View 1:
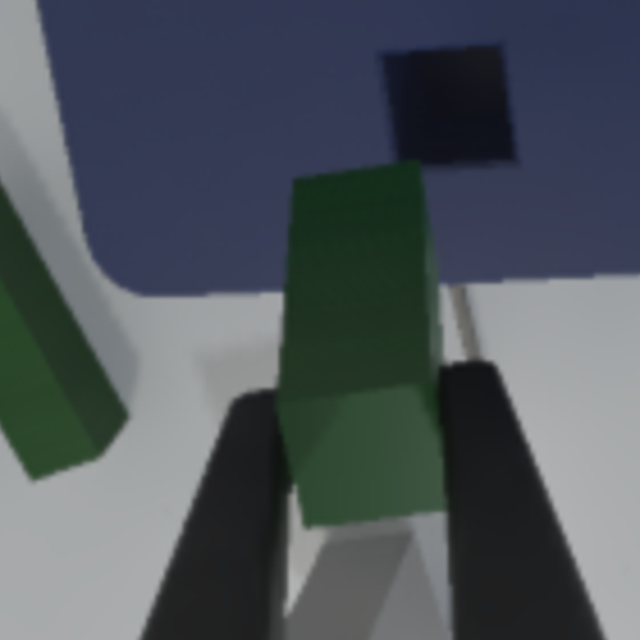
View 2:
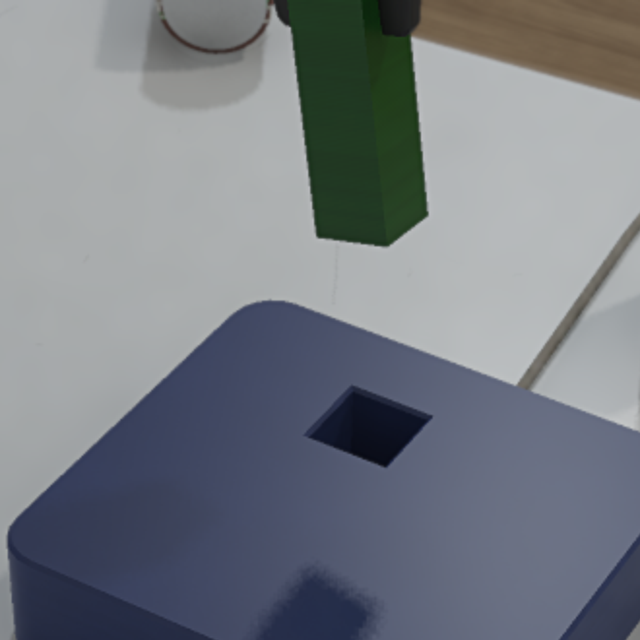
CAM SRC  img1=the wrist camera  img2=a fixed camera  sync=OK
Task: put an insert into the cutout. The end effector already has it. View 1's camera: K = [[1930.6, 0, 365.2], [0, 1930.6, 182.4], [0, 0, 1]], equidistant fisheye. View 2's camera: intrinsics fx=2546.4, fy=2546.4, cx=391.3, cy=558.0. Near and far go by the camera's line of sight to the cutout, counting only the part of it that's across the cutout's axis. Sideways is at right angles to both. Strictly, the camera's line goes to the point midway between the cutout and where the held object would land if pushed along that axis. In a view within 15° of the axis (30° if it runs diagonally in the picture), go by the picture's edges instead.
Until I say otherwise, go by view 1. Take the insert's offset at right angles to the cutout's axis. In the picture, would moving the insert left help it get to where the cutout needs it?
No
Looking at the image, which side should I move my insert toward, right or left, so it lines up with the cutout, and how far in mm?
Right, 1.0 mm
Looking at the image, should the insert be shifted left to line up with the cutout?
No
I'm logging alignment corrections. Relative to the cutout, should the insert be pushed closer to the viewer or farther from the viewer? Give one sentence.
It should be pushed farther from the viewer.
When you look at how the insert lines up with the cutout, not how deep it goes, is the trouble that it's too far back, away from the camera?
No
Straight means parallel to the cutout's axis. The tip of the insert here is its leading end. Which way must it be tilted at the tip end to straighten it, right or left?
right
